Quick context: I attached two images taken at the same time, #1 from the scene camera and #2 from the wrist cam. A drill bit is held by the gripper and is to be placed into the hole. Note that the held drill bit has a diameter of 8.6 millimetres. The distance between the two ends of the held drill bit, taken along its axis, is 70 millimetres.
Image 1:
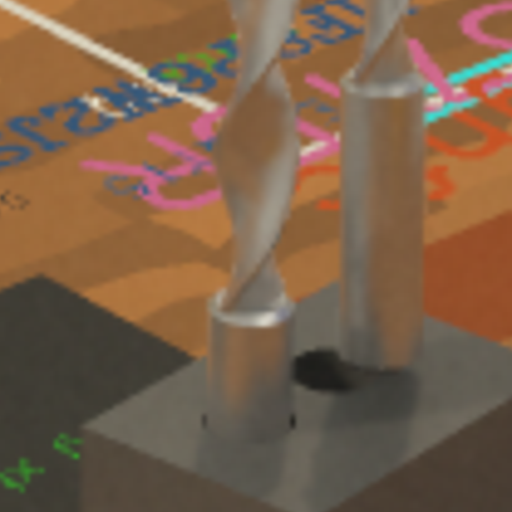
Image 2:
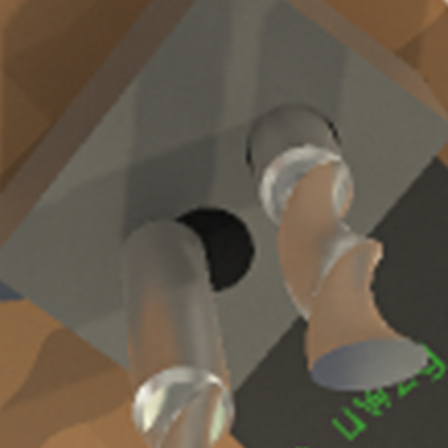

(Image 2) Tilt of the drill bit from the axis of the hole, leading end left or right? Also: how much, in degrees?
left, 0.8°
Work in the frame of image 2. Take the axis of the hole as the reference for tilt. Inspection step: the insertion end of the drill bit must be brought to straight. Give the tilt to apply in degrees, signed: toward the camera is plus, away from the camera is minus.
-5.2°
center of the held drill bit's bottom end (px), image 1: (380, 360)
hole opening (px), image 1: (333, 370)
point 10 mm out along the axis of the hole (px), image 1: (336, 285)
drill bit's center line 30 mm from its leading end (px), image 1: (383, 89)
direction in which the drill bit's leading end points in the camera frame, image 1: [-0.04, 0.93, 0.37]
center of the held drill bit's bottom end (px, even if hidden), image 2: (162, 255)
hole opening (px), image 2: (208, 250)
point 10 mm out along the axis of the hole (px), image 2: (214, 286)
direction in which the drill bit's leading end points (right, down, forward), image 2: [0.02, -0.33, 0.94]
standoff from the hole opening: 1 mm
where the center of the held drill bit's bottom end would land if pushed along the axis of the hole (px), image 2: (162, 250)
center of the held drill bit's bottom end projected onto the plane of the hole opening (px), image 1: (379, 372)
